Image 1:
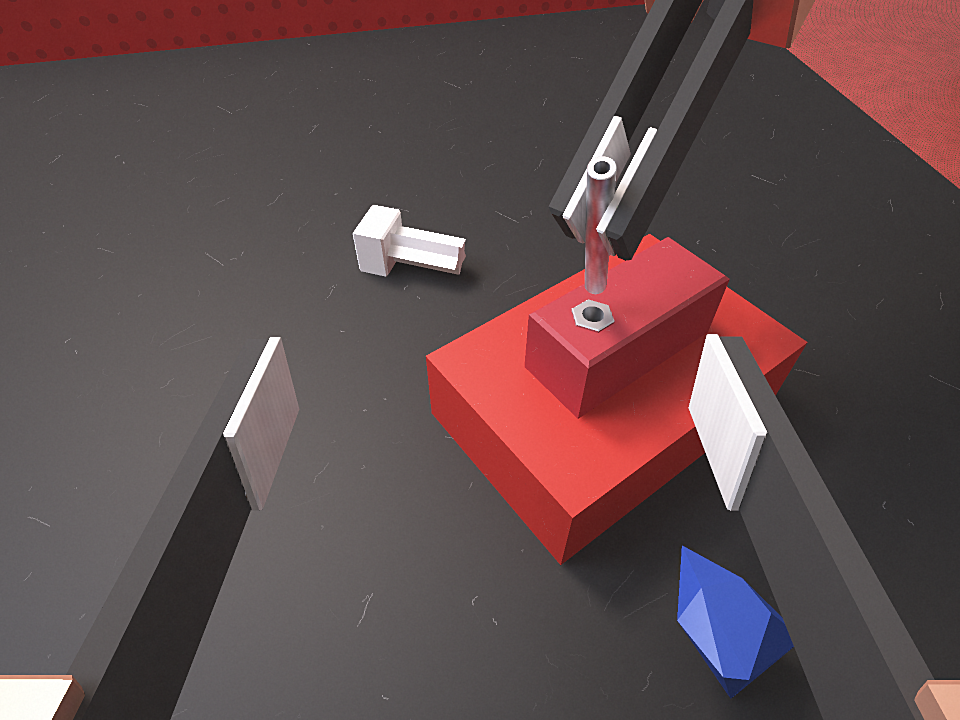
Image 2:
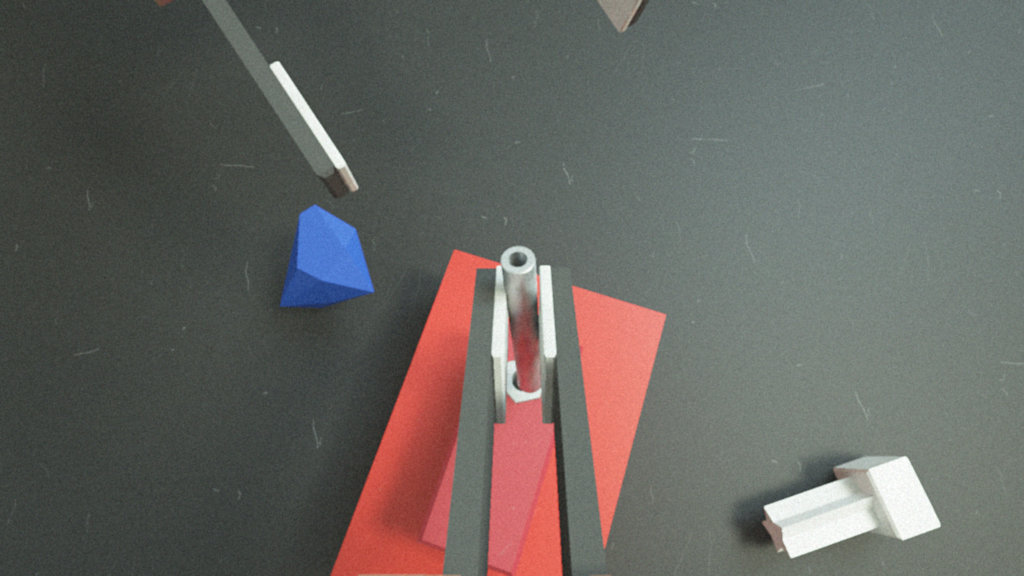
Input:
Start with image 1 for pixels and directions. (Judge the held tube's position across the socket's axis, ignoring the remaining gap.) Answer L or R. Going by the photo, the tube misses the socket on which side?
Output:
L

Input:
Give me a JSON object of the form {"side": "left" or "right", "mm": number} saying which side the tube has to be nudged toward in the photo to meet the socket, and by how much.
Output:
{"side": "right", "mm": 1}

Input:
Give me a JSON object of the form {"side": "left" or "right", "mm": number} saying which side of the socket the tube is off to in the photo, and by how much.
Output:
{"side": "left", "mm": 1}

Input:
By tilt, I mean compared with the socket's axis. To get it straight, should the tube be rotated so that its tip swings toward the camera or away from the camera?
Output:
Toward the camera

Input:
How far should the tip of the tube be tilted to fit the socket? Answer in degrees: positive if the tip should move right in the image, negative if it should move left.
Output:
-4°

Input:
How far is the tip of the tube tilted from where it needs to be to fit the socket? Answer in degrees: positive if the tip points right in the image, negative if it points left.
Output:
+4°

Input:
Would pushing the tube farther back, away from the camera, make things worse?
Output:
Yes

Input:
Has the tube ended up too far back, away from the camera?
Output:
Yes
